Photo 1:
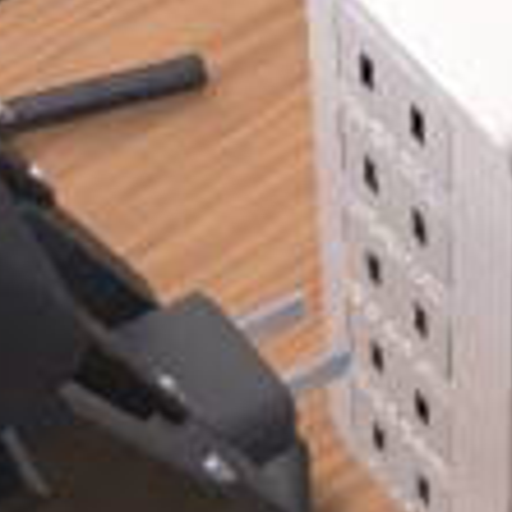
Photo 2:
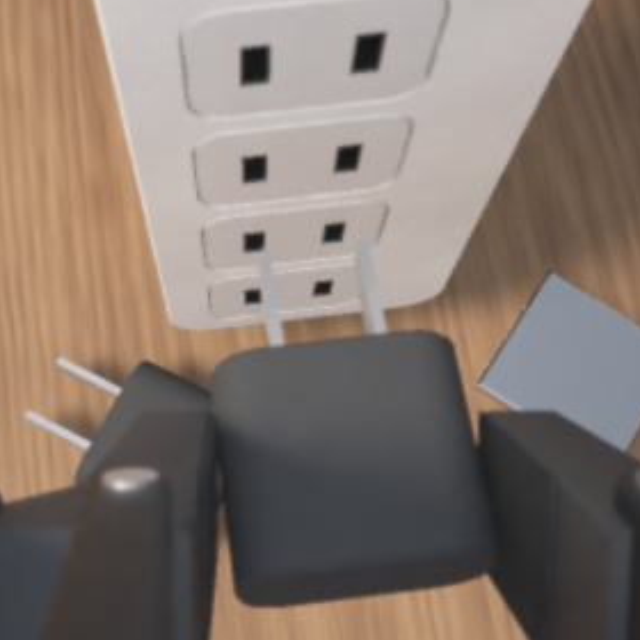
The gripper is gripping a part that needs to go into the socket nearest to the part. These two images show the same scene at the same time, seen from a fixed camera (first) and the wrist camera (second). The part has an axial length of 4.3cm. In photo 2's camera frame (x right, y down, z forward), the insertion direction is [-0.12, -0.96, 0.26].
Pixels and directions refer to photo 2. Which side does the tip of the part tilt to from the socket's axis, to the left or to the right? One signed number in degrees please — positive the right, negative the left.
-1
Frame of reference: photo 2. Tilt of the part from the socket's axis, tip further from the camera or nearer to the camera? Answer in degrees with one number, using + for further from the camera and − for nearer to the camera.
10
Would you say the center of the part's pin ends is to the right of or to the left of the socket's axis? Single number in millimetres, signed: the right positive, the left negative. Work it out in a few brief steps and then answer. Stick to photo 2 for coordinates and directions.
Tip at (312, 256), socket at (301, 164)
Gap along the axis ≈ 13.8 mm
Pushed straight in, it lands at (297, 160)
Its miss has a component of 2.7 px to the left
Scale that way ≈ 7.46 px/mm
Offset = 2.7 / 7.46 = 0.4 mm
Answer: -0.4
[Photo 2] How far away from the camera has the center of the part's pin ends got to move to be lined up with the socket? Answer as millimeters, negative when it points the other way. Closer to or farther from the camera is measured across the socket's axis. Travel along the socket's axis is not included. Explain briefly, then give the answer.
Photo 2: tip at (312, 256), socket at (301, 164)
Photo 1: tip at (325, 330), socket at (397, 294)
Let g be the gap along the axis, d the offset away from photo 2's camera, and s the offset to the right in photo 2
s ≈ -0.4 mm
In photo 2 it looks 11.9 mm out along the axis: 0.9 g + 0.43 d = 11.9
In photo 1 it looks -1.1 mm across the axis (down is positive): 0.58 d + 0.82 s = -1.1
Solving: g = 13.9 mm, d = -1.3 mm
Answer: 1.3
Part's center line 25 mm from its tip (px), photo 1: (197, 392)
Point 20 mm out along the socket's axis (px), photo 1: (296, 356)
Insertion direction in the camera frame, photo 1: [0.82, -0.45, 0.36]
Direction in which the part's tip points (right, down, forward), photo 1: [0.81, -0.32, 0.49]
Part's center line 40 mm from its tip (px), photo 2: (362, 552)
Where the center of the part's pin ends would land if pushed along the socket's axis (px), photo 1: (395, 288)
